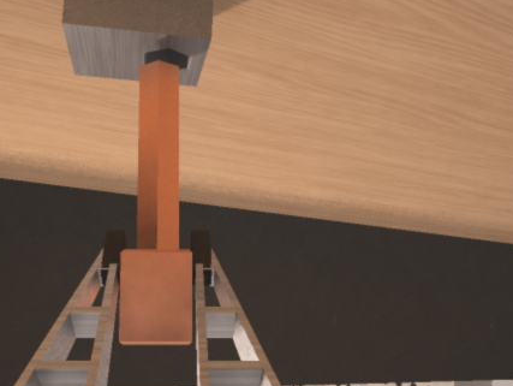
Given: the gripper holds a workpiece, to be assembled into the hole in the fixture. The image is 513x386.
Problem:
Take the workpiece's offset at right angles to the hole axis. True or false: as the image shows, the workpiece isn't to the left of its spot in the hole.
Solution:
False

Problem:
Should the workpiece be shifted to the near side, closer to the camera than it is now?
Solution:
No

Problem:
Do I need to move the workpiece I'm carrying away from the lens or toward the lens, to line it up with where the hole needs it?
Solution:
I need to move it away from the lens.

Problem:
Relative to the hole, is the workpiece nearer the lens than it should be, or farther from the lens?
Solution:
Nearer

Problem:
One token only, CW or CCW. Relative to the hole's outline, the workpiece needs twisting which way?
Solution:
CW

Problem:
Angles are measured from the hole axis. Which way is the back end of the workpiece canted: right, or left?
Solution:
It's canted right.

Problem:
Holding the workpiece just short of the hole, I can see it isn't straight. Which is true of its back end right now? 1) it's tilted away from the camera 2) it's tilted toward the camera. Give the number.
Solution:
2
